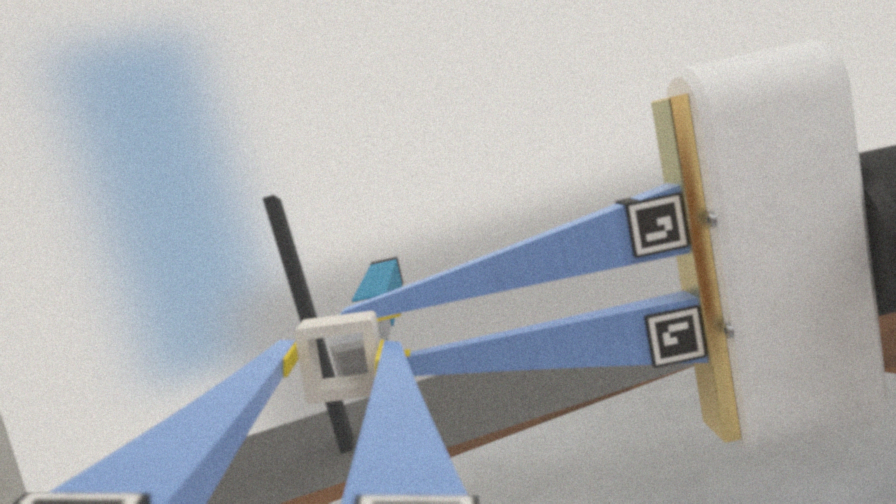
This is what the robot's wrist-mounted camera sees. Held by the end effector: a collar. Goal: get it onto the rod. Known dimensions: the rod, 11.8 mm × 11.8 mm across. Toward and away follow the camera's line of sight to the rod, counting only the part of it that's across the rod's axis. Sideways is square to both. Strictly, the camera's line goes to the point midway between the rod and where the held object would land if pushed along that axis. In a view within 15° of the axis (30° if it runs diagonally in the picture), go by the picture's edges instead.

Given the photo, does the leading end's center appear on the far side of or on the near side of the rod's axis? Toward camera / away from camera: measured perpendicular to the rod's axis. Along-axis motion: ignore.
near side
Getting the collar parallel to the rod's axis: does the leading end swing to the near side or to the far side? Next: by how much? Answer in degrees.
0 degrees
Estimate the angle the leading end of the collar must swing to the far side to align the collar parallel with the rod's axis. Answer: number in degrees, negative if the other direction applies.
0
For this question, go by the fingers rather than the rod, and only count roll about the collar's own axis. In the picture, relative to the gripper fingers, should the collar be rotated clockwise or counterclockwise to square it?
It should be rotated clockwise.
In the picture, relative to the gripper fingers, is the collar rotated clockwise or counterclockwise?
It's rotated counterclockwise.
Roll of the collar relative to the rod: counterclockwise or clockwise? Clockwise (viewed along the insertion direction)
clockwise
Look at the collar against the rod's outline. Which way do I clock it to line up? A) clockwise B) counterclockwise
B
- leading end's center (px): (343, 351)
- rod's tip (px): (354, 363)
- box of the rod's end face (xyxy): [336, 347, 371, 380]
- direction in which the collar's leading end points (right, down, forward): [-0.02, -0.15, 0.99]
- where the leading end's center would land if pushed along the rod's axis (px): (344, 349)
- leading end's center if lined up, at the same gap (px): (353, 365)
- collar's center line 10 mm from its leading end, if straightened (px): (339, 361)
